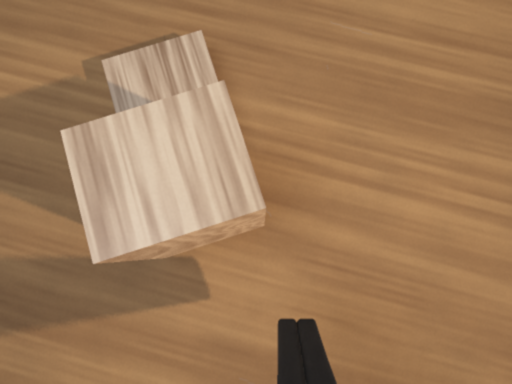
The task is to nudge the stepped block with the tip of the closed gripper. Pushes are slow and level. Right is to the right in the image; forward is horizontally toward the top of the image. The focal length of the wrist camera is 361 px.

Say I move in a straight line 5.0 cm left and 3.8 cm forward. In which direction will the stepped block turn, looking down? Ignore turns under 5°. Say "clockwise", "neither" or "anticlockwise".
clockwise

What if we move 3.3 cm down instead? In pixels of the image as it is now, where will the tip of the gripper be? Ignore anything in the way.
(287, 316)

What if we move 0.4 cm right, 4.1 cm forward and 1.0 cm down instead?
(302, 202)

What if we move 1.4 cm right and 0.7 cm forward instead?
(343, 313)
